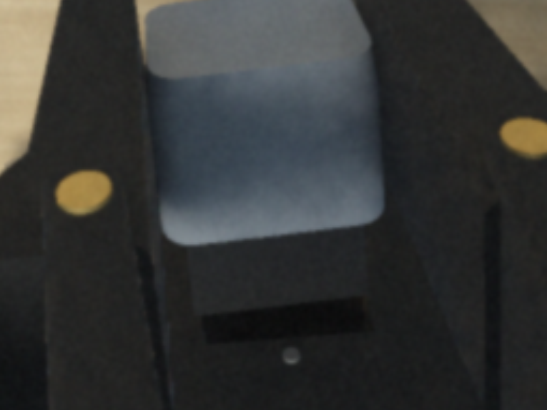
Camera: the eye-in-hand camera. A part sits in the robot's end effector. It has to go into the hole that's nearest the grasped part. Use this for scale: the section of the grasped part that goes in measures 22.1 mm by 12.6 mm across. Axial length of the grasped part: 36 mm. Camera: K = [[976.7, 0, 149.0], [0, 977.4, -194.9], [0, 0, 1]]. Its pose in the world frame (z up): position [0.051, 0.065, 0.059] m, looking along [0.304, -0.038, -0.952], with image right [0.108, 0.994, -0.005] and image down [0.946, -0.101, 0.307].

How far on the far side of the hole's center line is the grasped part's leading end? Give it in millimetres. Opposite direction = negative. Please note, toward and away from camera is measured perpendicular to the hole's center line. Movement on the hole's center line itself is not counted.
-2.4
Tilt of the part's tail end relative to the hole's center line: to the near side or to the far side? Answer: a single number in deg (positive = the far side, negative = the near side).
0
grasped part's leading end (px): x=273, y=269
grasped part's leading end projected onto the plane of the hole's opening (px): x=277, y=313
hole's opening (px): x=282, y=299
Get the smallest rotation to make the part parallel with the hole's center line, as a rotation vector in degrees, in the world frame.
[0, 0, 0]
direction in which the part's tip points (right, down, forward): [0.11, 0.95, 0.30]
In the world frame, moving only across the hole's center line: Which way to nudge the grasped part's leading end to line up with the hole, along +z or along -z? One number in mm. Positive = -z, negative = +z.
2.4
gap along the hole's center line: 7.4 mm
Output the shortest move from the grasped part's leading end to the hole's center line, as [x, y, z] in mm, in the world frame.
[0.0, 1.0, -2.4]
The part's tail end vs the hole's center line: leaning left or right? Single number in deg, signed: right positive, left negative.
0
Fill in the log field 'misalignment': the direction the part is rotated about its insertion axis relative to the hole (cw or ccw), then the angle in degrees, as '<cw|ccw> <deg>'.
ccw 3
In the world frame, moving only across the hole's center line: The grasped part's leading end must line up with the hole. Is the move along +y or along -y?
+y
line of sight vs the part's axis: 46°
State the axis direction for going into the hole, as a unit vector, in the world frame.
[1.00, 0.00, 0.00]
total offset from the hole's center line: 2.6 mm
